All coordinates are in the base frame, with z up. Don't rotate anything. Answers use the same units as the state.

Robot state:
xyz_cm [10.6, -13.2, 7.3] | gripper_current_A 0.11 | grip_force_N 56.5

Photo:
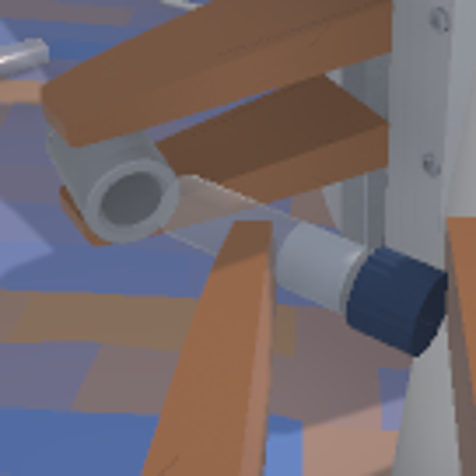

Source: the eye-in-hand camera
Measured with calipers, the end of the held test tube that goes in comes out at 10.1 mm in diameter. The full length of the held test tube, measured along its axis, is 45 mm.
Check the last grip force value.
56.5 N
